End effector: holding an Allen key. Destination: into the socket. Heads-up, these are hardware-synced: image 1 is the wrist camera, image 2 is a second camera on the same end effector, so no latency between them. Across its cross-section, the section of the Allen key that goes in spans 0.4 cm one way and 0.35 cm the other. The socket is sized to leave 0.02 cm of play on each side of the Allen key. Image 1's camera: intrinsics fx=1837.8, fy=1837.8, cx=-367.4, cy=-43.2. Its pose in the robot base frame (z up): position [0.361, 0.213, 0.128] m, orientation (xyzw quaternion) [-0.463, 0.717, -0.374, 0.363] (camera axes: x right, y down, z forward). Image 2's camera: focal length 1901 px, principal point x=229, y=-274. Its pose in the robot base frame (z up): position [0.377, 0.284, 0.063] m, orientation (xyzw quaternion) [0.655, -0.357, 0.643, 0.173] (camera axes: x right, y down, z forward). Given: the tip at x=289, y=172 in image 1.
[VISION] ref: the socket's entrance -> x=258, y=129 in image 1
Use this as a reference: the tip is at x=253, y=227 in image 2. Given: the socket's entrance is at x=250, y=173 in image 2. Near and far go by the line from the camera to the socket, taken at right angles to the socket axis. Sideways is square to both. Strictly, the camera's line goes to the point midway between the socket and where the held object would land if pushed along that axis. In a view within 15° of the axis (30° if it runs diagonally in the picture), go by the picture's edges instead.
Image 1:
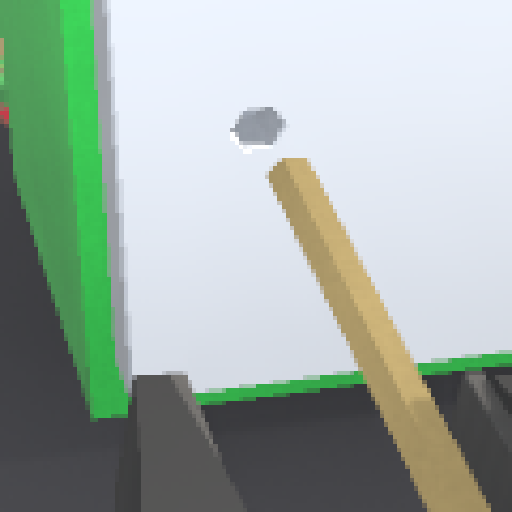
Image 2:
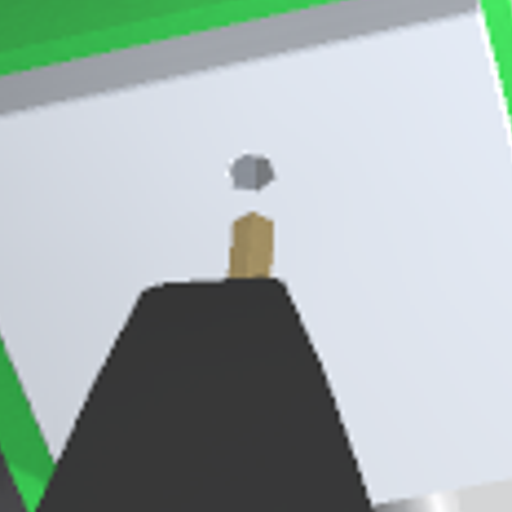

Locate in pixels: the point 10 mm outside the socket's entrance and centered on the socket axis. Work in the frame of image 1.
x=296, y=197

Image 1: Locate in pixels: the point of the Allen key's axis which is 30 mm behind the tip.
x=429, y=450

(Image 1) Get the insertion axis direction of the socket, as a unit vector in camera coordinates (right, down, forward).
[0.00, -0.46, 0.89]

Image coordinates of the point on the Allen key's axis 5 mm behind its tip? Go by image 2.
x=250, y=267

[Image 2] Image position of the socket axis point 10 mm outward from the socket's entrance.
x=251, y=248

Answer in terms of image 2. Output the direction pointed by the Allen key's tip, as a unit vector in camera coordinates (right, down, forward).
[0.07, -0.45, 0.89]

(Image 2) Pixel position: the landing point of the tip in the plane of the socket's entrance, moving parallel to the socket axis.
x=253, y=177

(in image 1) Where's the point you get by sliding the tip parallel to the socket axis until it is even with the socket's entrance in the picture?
x=264, y=127

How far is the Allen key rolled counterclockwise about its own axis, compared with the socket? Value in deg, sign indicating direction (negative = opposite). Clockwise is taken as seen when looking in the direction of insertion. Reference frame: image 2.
-10
